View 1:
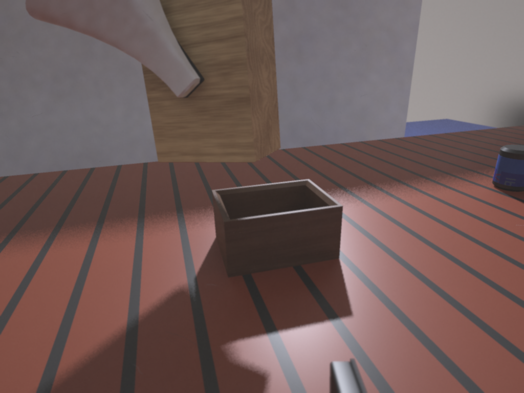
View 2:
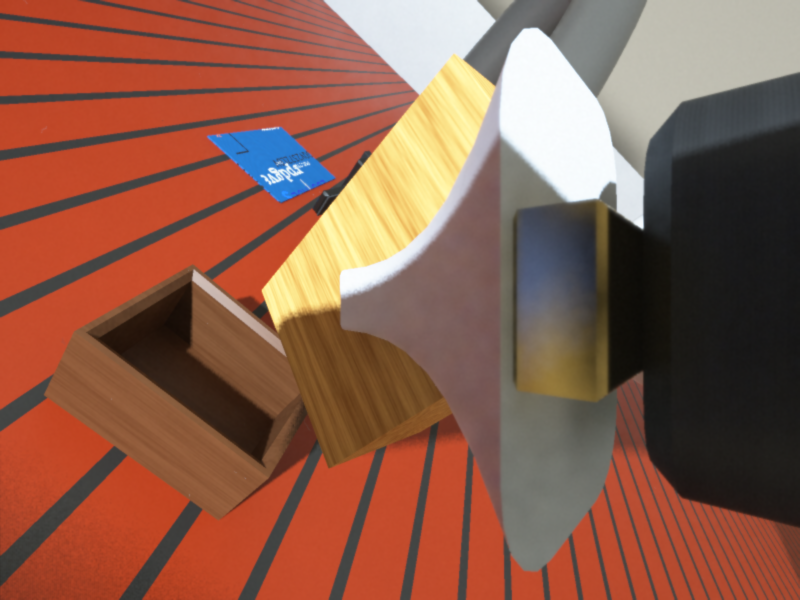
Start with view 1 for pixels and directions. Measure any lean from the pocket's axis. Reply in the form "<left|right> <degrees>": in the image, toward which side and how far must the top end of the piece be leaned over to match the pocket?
right 3

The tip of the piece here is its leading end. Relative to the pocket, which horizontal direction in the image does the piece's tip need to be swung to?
Left

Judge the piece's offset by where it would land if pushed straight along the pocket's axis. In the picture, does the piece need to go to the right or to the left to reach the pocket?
It needs to go to the right.

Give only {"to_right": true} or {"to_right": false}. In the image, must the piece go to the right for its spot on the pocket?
{"to_right": true}

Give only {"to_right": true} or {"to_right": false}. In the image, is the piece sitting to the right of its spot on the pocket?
{"to_right": false}

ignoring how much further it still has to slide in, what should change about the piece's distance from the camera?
make it farther

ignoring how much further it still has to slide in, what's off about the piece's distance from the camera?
it's too close

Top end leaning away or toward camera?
away

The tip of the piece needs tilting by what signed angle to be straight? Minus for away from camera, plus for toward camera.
-5°
